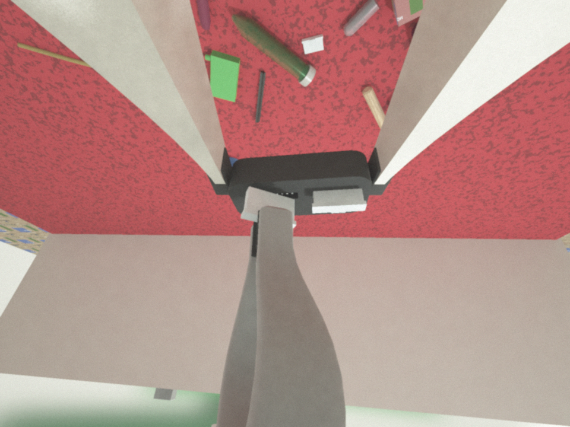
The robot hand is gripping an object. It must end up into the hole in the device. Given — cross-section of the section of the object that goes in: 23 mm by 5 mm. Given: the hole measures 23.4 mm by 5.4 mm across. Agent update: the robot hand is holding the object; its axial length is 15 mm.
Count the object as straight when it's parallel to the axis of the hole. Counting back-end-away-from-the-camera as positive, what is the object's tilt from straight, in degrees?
-3 degrees

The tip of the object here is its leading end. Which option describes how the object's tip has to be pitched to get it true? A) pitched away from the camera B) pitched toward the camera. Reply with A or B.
B

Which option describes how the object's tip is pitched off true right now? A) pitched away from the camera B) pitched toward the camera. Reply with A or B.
A

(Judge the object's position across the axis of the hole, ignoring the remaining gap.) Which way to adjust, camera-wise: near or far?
Far.

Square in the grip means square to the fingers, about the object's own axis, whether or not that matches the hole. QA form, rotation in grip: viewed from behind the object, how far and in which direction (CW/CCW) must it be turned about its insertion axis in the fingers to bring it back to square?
5° CCW

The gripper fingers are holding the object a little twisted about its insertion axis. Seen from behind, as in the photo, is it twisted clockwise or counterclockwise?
Clockwise

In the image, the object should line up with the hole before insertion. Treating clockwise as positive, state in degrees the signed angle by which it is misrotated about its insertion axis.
+31°

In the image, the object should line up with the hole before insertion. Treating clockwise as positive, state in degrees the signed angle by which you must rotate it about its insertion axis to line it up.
-31°

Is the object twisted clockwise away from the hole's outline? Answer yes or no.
Yes

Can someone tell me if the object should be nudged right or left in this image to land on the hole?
It should be nudged right.

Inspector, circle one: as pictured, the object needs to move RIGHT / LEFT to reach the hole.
Right
